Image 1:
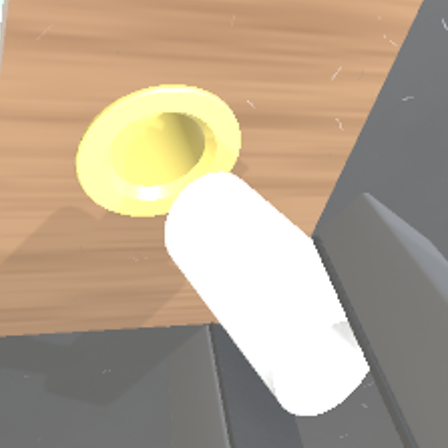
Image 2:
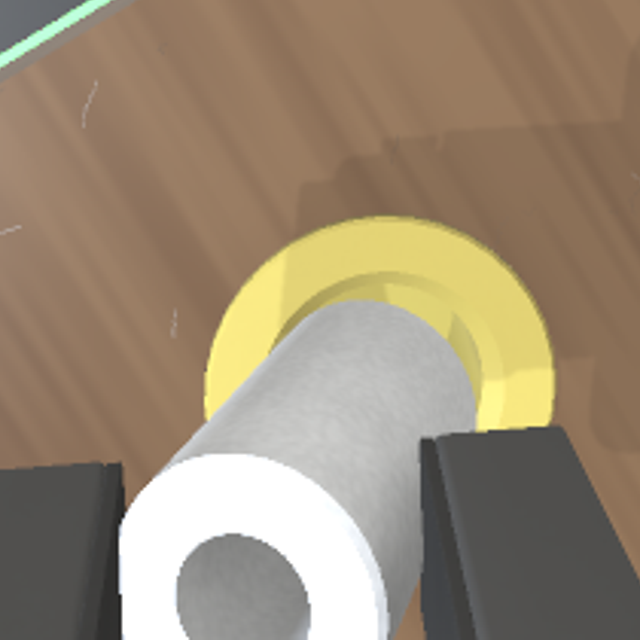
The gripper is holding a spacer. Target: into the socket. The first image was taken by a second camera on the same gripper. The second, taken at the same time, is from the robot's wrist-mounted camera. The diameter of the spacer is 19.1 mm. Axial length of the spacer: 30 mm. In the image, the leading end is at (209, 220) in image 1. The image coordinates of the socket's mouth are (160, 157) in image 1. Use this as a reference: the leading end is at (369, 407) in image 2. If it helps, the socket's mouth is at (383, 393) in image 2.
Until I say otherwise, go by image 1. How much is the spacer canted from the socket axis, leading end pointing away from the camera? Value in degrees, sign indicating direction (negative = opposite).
10
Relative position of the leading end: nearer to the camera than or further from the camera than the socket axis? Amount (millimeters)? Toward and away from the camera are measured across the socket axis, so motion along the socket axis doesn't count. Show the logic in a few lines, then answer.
Image 1: leading end at (209, 220), socket at (160, 157)
Image 2: leading end at (369, 407), socket at (383, 393)
Let g be the gap along the axis, d the offset away from image 1's camera, and s the offset to the right in image 1
s ≈ 5.1 mm
In image 1 it looks 13.2 mm out along the axis: 0.74 g + 0.67 d - 0.02 s = 13.2
In image 2 it looks 0.9 mm out along the axis: 0.41 g - 0.66 d - 0.63 s = 0.9
Solving: g = 15.1 mm, d = 3.2 mm
So: 3.2 mm further
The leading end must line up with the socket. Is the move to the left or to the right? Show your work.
Leading end at (209, 220), socket at (160, 157)
Gap along the axis ≈ 15.0 mm
Pushed straight in, it lands at (186, 159)
Its miss has a component of 23.9 px to the right
Scale that way ≈ 4.72 px/mm
Offset = 23.9 / 4.72 = 5.1 mm
So: left
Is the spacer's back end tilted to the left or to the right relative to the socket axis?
right
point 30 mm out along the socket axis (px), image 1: (205, 299)
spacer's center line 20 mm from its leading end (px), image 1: (282, 298)
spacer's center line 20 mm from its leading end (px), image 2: (294, 524)
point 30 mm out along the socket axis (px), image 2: (421, 562)
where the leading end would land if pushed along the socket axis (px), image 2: (357, 341)
